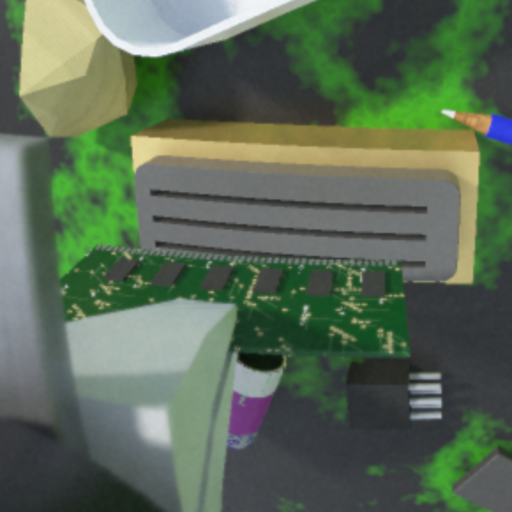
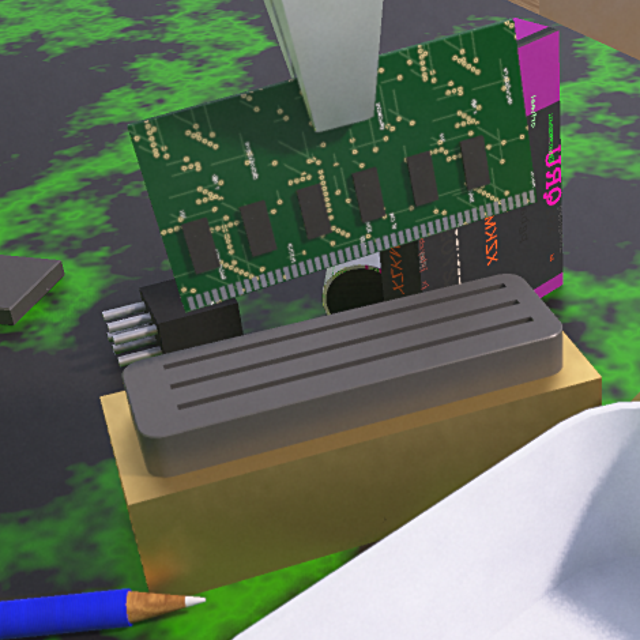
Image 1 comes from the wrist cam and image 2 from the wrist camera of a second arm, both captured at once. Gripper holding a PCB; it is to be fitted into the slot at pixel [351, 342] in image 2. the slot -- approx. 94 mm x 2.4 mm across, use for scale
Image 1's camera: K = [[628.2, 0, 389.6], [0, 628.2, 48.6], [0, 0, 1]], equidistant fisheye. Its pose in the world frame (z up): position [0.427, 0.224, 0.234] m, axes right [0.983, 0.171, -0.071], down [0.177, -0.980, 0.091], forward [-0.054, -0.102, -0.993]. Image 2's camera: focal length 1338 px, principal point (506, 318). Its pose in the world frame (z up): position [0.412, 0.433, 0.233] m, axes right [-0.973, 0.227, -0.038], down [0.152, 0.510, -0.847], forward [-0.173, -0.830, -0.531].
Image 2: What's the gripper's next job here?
Tilt the PCB's tail end 5° right, pivoting on its leading end. Move the PCB 6 mm left and 1 mm to the near side. Then slide it straight in.
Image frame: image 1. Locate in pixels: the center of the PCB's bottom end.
(242, 258)
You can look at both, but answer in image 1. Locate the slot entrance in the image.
(282, 230)
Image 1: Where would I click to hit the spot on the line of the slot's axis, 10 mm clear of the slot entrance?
(275, 242)
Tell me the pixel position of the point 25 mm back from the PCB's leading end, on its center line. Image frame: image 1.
(223, 296)
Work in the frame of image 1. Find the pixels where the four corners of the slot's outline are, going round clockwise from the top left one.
(156, 215), (421, 234), (421, 241), (157, 222)
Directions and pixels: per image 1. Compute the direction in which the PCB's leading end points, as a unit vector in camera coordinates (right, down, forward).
[-0.02, -0.09, 1.00]
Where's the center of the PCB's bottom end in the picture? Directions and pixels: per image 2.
(366, 254)
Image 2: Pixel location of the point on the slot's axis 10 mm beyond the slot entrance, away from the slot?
(347, 309)
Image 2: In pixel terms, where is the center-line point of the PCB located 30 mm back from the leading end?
(343, 148)
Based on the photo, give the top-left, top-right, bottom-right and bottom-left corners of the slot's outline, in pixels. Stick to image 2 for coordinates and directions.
(176, 383), (511, 300), (514, 304), (177, 387)
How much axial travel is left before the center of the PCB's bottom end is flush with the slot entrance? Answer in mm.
25 mm
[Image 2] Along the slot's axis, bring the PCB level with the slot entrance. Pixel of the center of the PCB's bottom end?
(375, 337)
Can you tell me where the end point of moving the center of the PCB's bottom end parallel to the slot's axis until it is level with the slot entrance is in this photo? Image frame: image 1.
(263, 228)
